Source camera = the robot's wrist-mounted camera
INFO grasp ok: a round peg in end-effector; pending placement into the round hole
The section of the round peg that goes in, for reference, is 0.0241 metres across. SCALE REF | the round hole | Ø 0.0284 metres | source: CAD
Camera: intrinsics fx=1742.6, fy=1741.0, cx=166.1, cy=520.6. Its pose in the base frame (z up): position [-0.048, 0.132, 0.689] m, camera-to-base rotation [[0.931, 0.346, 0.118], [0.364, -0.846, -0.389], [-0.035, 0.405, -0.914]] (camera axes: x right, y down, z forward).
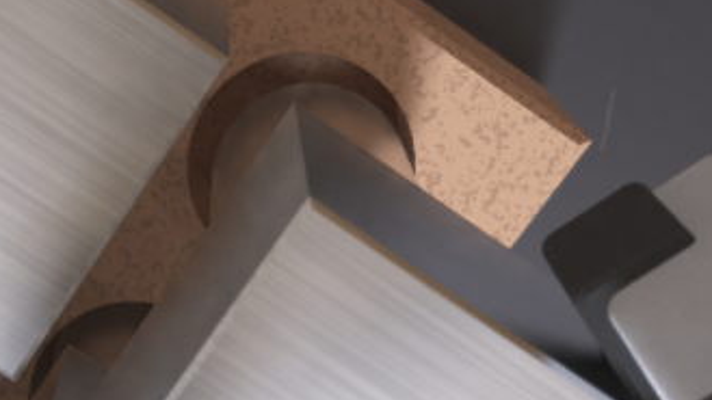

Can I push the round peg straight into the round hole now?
Yes. It's lined up and straight, so push it straight in.

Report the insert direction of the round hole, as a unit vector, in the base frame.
[0.00, 0.00, -1.00]

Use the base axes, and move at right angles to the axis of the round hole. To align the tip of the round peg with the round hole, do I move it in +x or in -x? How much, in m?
0.0015 m -x

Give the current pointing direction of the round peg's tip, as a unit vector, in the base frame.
[0.00, 0.00, -1.00]

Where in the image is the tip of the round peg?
(309, 181)

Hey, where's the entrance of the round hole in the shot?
(300, 167)

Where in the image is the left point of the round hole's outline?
(186, 167)

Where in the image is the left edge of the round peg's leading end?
(212, 181)

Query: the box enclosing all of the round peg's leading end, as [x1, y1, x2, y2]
[212, 83, 407, 276]

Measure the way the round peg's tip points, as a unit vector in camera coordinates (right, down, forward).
[0.04, -0.41, 0.91]

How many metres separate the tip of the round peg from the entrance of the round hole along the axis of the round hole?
Hard to tell when looking along the axis: about 0.0000 to 0.0170 m. A look from the side would settle it.

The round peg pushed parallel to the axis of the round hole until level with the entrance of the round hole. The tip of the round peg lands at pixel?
(309, 178)
